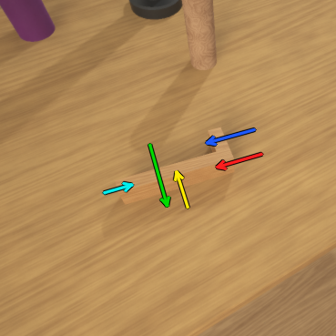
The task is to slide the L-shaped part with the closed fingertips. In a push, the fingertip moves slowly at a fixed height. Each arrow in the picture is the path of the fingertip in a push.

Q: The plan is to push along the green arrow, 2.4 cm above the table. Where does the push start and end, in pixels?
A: From (149, 144) to (167, 205)

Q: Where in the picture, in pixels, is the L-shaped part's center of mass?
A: (186, 169)

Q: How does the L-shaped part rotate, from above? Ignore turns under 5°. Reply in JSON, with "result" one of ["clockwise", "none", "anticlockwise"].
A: {"result": "anticlockwise"}
